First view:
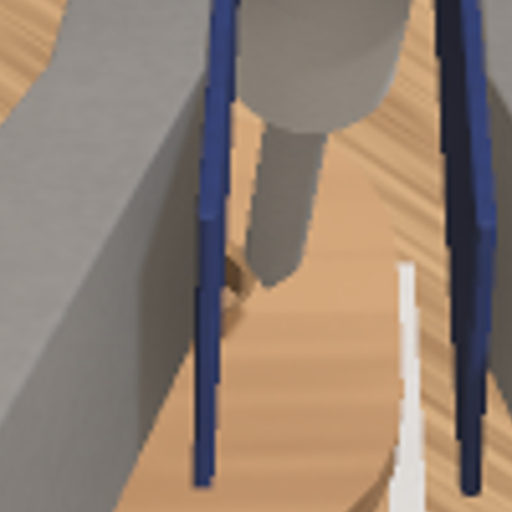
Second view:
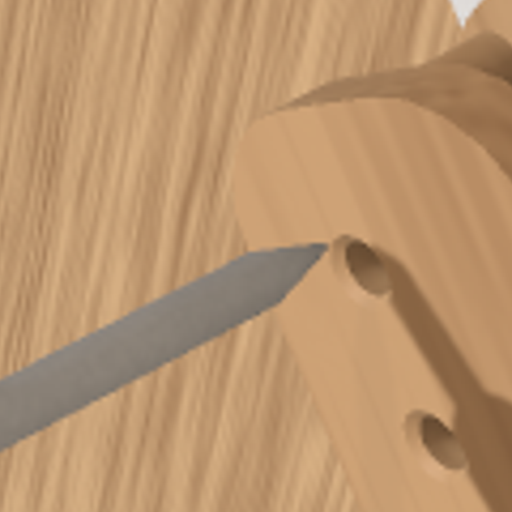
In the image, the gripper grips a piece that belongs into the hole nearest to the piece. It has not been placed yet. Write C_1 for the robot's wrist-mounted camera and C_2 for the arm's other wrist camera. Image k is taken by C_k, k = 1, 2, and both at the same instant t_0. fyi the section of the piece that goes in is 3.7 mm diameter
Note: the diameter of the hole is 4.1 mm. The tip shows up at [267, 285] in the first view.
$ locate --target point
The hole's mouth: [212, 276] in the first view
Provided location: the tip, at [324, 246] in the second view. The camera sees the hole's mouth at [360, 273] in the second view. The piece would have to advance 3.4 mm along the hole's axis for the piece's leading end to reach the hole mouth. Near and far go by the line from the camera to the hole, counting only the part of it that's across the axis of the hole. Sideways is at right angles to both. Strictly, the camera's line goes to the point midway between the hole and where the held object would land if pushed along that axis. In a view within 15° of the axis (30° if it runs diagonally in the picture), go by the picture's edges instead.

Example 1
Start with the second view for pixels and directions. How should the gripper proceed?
Tilt the piece's tail end 5° further from the camera, pivoting on its tip. Move the piece 2.6 mm toward the bottom of the picture and 3.2 mm further from the camera. Then push it straight in.
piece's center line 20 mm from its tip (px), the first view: [290, 156]
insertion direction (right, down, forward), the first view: [-0.04, 0.58, 0.81]
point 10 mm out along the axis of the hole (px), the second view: [248, 338]
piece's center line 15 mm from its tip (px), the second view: [153, 335]
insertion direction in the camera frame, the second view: [0.84, -0.39, 0.39]
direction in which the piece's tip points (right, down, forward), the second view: [0.83, -0.32, 0.46]
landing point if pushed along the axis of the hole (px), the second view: [362, 224]
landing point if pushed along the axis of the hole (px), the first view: [266, 309]
